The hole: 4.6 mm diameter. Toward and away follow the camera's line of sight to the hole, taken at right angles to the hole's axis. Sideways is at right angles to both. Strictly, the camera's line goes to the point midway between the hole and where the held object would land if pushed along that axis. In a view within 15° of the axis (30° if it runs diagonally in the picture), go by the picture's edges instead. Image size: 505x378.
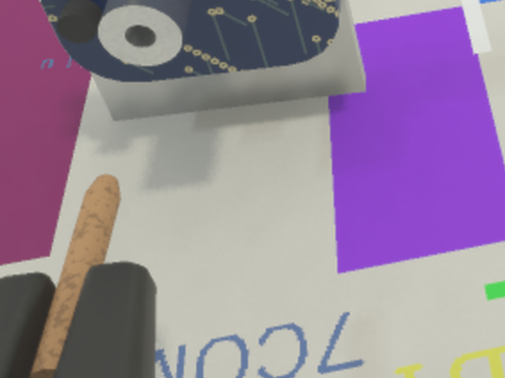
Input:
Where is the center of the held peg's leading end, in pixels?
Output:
[107, 181]
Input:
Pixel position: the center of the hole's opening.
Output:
[140, 36]
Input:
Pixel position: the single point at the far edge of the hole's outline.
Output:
[137, 47]
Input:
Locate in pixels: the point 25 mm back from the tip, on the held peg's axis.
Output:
[58, 355]
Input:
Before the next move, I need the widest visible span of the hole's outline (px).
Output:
32 px
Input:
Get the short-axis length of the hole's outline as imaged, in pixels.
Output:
22 px
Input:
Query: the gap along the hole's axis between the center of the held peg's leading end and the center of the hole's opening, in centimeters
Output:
2.9 cm
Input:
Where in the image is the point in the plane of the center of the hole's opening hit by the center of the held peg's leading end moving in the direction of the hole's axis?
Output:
[149, 36]
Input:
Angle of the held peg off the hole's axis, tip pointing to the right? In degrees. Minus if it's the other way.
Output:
-1
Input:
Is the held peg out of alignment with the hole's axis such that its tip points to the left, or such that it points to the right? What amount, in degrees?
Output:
Left, 1 degree
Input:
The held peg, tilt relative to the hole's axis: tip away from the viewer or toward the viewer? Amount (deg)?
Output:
Away, 2 degrees
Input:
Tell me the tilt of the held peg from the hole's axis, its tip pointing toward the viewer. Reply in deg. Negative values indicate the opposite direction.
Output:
-2
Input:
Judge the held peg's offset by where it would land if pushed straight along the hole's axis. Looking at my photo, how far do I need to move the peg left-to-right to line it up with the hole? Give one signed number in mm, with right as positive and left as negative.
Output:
-1 mm
